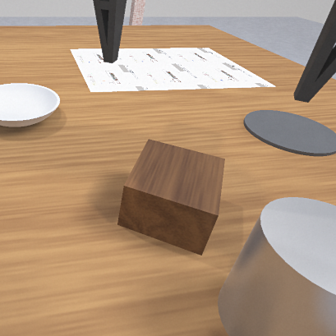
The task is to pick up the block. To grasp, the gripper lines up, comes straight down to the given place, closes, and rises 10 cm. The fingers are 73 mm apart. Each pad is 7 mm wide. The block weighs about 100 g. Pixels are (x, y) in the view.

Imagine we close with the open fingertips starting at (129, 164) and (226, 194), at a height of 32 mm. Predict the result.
It's held firmly, and lifts cleanly.
